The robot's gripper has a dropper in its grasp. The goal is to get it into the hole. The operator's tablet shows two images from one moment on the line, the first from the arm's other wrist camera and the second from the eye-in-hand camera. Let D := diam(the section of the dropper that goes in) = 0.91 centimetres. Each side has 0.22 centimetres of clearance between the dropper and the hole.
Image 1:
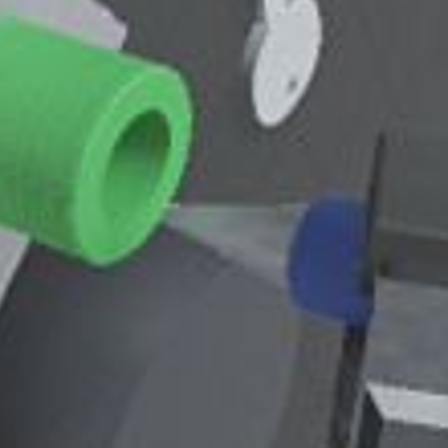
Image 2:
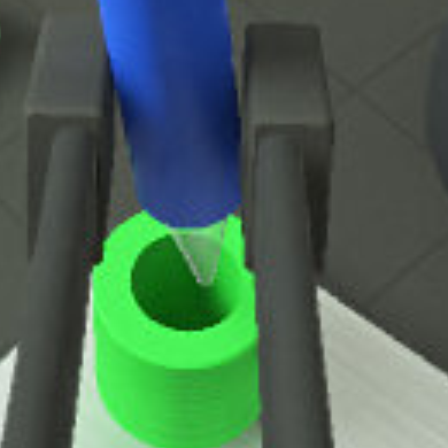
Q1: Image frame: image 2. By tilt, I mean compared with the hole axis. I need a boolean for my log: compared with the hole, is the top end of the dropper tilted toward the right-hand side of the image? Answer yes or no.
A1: no

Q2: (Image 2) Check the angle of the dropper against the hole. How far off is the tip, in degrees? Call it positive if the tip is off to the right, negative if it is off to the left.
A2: +7°

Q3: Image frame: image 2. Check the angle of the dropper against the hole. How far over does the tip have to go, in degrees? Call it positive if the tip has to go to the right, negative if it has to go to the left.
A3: -7°

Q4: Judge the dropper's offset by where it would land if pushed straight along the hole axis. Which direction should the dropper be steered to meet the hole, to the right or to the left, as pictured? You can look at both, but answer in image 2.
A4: It should be steered to the left.

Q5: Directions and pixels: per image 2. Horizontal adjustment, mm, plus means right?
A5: -2.3 mm

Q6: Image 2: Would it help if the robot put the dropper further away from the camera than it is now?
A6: Yes
